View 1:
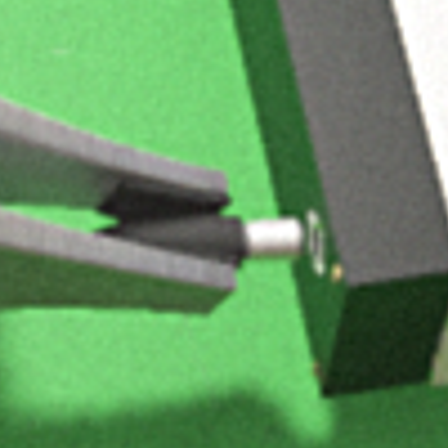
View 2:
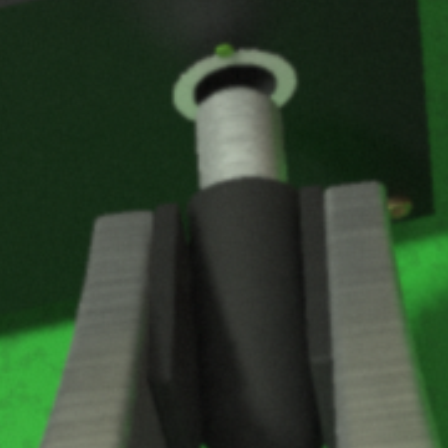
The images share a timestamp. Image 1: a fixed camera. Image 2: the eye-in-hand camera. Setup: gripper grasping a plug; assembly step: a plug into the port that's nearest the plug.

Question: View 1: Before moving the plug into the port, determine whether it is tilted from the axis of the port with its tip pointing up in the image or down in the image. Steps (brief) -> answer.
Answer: Tip at (301, 239)
30 mm back along its center line: (174, 244)
If it were straight, that would be at (176, 258)
The difference has a component of 13.8 px up in the image
At about 4.24 px/mm, that's 13.8 / 4.24 = 3.3 mm
Its tail end leans asin(3.3 / 30) = 6° that way, so its tip points down in the image
=> Down
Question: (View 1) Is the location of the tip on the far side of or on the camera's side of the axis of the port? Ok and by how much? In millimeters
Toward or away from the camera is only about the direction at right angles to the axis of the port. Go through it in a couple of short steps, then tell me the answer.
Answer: View 1: tip at (301, 239), port at (315, 242)
View 2: tip at (237, 104), port at (235, 89)
Let g be the gap along the axis, d the offset away from view 1's camera, and s the offset downward in view 1
s ≈ -1.1 mm
In view 1 it looks 3.4 mm out along the axis: 0.98 g + 0.17 d = 3.4
In view 2 it looks -0.1 mm across the axis (right is positive): -0.41 d + 0.91 s = -0.1
Solving: g = 3.9 mm, d = -2.2 mm
=> 2.2 mm to the camera's side
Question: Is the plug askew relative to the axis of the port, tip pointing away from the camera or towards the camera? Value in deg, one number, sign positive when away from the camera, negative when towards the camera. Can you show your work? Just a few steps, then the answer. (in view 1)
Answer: If it were straight, the plug would be seen about 80° from end-on
It's seen about 83° from end-on
Its tail end leans 83 - 80 = 3° away from the camera, so its tip points towards the camera
=> -3
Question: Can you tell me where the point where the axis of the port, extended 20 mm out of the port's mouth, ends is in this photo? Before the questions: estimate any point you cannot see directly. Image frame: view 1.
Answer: (233, 254)
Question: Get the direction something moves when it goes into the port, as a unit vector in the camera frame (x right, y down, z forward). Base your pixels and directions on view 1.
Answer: [0.99, -0.15, 0.08]
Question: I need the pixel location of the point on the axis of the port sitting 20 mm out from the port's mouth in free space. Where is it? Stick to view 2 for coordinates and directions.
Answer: (267, 232)
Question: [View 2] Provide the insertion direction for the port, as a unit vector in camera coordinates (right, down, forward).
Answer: [-0.24, -0.89, 0.39]
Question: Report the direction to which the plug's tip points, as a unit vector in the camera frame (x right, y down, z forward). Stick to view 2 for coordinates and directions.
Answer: [-0.13, -0.91, 0.40]
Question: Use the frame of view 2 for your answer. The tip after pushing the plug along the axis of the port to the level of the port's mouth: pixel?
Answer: (231, 78)
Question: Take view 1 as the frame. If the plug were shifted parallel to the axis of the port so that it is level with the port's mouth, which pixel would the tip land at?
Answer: (316, 237)
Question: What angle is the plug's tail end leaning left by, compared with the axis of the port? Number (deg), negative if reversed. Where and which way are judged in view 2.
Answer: 7
